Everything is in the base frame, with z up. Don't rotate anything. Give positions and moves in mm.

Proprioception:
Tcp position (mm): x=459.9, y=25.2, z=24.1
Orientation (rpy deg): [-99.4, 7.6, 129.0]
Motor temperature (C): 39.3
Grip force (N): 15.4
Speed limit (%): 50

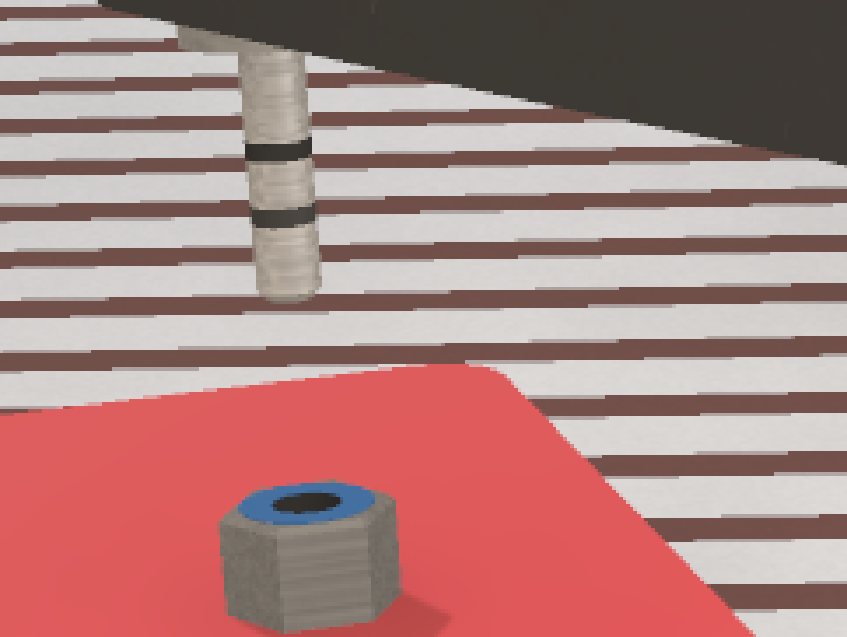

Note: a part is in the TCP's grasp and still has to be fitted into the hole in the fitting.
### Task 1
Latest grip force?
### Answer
15.4 N
